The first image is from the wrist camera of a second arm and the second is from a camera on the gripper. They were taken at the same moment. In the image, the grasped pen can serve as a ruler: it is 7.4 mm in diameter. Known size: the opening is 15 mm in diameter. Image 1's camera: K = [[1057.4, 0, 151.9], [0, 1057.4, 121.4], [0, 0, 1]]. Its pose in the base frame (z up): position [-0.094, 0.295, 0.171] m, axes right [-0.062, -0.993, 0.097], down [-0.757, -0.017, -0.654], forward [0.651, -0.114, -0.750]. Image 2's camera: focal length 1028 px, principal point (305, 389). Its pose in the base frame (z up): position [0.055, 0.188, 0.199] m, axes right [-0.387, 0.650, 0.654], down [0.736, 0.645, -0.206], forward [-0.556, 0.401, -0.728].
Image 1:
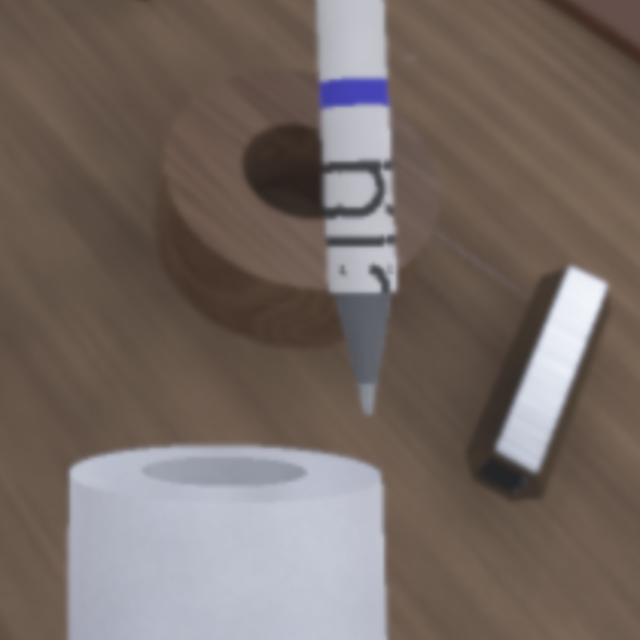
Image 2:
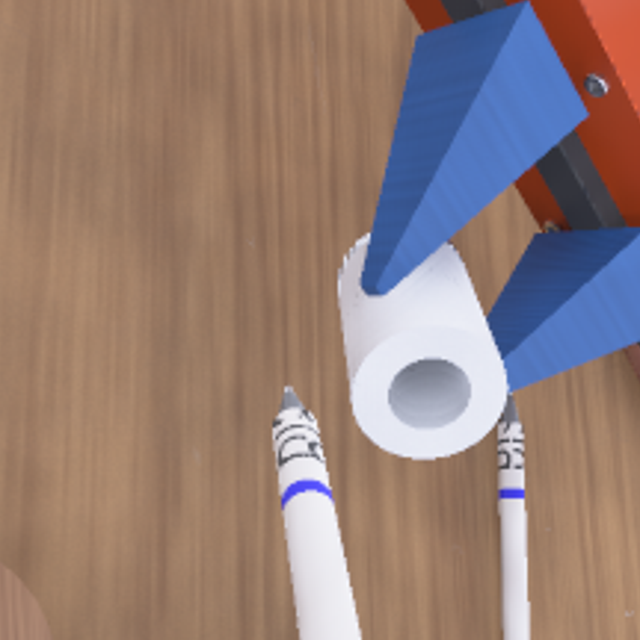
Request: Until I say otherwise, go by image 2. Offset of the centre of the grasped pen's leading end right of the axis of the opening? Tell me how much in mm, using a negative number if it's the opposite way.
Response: -24.6
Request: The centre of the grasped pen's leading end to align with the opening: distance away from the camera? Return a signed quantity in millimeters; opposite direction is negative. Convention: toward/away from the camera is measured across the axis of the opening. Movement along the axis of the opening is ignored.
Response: +7.1
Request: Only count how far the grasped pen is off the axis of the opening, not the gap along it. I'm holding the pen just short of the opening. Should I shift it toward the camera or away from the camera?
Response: I should shift it away from the camera.
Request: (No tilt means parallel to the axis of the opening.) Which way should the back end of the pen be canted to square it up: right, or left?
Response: It should be canted left.
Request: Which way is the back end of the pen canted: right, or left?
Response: It's canted right.
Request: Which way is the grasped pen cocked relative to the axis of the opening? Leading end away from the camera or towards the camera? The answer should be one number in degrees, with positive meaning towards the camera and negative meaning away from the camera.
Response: -0.1
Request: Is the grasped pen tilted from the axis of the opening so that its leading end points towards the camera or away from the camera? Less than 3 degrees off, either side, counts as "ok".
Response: ok
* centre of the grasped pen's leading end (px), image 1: (368, 414)
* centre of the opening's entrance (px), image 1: (223, 470)
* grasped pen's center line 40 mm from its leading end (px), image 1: (351, 50)
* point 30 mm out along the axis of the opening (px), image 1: (220, 142)
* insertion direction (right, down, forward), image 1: [0.00, 0.99, -0.14]
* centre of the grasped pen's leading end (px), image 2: (287, 387)
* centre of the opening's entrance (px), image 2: (429, 394)
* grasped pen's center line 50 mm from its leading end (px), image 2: (319, 572)
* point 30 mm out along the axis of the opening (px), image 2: (454, 494)
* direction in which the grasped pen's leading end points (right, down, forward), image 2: [-0.10, -0.50, 0.86]
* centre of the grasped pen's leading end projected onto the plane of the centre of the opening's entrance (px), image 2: (287, 379)
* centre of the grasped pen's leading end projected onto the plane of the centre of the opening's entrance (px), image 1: (369, 438)
